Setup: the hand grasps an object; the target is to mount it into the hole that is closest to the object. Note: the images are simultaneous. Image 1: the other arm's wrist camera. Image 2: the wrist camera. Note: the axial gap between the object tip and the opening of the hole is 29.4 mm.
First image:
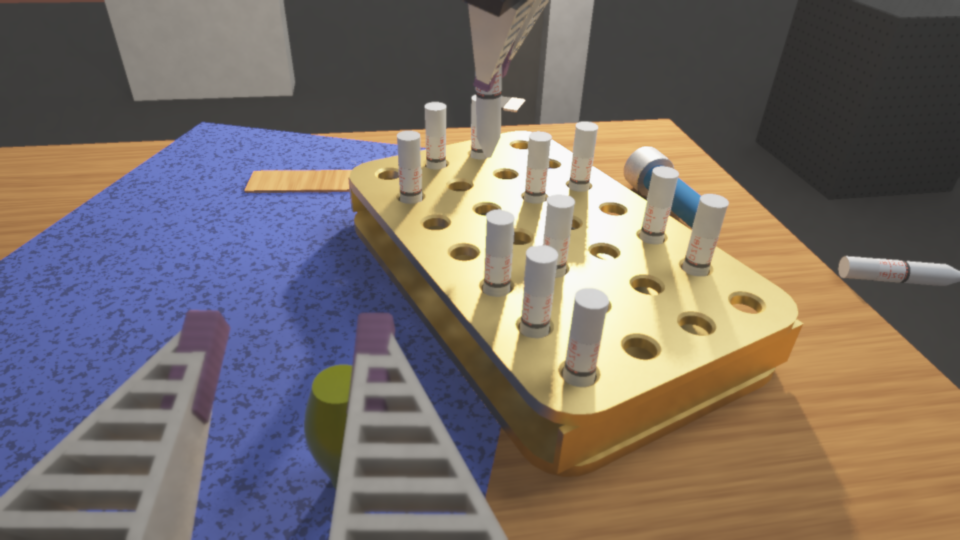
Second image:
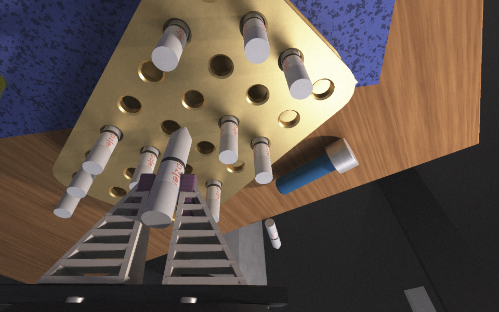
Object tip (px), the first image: (488, 157)
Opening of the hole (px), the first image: (487, 208)
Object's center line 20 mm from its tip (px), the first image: (488, 117)
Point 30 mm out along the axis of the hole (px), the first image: (489, 154)
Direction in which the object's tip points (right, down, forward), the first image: [0.01, 0.80, 0.59]
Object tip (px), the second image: (184, 128)
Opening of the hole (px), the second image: (193, 100)
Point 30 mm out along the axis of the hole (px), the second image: (187, 128)
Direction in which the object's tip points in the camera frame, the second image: [-0.01, -0.65, 0.76]
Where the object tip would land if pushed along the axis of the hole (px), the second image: (190, 101)
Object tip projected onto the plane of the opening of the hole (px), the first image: (486, 210)

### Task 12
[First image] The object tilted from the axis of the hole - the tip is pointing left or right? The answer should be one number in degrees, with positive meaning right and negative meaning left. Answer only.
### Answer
+2.3

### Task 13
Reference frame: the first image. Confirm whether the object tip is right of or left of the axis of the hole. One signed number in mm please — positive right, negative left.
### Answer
-0.2

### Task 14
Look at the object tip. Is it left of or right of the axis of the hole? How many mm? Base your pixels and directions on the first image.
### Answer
0.2 mm left
